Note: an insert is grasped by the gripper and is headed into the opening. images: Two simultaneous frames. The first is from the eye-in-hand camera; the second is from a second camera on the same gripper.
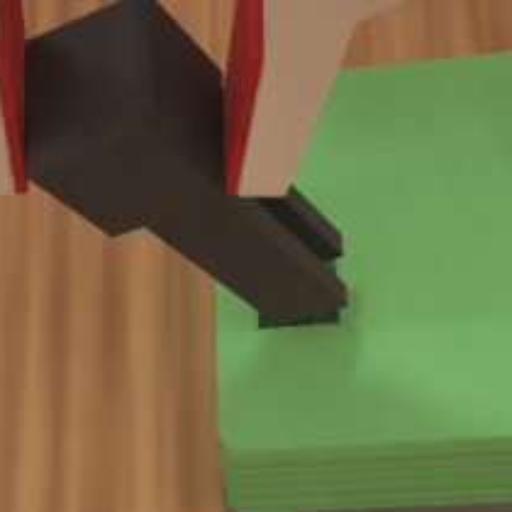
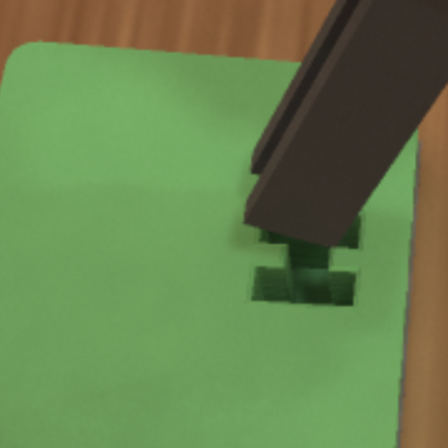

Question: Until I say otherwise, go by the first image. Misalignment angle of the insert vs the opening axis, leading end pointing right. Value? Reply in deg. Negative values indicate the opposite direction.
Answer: 21

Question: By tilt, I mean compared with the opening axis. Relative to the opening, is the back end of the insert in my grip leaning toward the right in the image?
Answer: No

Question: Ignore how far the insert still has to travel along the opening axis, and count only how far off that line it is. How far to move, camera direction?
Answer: 3.6 mm away from the camera.

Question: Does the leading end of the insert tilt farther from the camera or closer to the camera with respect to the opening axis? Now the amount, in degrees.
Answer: Farther, 16°
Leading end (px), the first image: (310, 281)
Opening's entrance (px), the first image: (297, 290)
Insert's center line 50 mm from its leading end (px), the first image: (142, 135)
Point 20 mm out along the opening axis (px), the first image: (296, 201)
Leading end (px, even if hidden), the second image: (291, 203)
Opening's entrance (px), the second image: (307, 255)
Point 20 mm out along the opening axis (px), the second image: (296, 184)
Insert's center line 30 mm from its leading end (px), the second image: (394, 34)
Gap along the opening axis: 6.9 mm
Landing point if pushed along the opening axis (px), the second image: (295, 226)
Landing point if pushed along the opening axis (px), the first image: (310, 310)
